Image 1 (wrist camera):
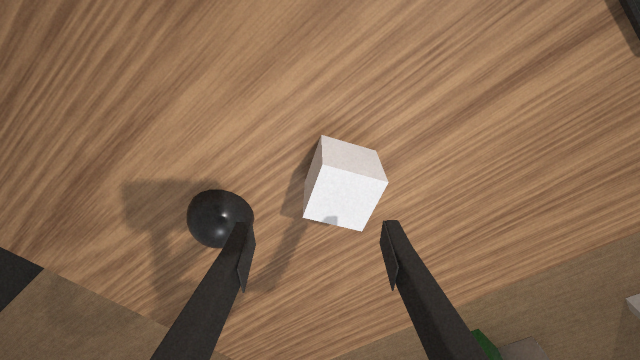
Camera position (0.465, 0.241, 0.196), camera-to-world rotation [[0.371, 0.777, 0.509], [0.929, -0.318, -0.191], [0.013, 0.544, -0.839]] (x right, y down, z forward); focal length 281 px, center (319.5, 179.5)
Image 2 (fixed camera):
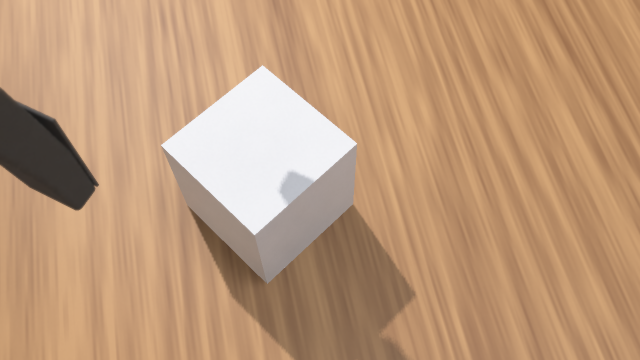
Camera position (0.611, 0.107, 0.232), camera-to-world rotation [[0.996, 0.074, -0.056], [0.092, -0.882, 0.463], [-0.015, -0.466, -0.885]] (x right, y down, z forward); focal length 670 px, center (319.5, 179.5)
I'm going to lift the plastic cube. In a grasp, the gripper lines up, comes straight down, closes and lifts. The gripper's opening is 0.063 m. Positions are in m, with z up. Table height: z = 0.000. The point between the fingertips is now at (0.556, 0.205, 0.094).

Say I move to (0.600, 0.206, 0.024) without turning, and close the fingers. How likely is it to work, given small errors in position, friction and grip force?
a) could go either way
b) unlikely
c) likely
b

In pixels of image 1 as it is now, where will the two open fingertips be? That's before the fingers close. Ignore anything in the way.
(298, 209) and (378, 208)

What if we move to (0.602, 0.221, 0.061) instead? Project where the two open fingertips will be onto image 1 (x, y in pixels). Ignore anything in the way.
(317, 239) and (412, 238)

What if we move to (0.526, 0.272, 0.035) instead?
(351, 92) and (460, 91)
